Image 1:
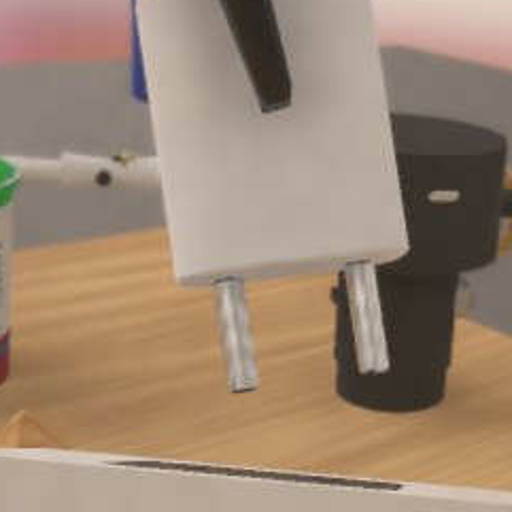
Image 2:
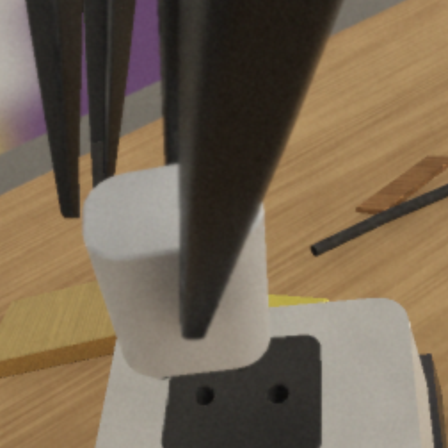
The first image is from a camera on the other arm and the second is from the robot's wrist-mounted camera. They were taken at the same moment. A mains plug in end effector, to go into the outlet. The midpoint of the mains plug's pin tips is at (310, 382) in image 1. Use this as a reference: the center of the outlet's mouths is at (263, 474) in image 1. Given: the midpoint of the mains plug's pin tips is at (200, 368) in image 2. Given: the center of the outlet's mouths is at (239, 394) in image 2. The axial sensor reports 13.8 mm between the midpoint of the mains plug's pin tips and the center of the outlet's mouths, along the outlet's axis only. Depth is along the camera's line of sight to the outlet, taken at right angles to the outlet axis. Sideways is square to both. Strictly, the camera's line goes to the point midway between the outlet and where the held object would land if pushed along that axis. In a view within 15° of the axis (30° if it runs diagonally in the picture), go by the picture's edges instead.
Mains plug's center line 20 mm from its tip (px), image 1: (290, 245)
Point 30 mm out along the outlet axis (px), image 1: (285, 268)
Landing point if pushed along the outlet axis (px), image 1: (300, 477)
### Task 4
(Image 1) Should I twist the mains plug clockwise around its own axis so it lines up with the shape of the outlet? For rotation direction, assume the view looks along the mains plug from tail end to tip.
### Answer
Yes
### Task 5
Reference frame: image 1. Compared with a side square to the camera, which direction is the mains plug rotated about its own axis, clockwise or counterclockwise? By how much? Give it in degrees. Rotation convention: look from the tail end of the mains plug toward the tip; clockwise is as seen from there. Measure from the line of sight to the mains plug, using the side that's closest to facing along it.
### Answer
7° counterclockwise
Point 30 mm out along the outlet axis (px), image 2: (198, 333)
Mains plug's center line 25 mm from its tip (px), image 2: (188, 308)
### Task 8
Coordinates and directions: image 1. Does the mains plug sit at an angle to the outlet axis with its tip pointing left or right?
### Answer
Right
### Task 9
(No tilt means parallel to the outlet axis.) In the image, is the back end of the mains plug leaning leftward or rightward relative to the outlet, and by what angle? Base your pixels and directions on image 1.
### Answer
Leftward, 14°
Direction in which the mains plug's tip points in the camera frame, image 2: [0.23, 0.67, 0.70]
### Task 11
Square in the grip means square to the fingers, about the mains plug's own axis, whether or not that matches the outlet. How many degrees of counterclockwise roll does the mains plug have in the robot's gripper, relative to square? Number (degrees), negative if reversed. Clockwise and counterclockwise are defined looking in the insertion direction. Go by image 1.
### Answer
0
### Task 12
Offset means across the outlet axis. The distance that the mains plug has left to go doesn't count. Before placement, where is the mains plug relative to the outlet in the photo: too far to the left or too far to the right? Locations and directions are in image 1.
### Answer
It's too far to the right.
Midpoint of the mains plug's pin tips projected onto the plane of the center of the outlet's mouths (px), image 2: (219, 394)
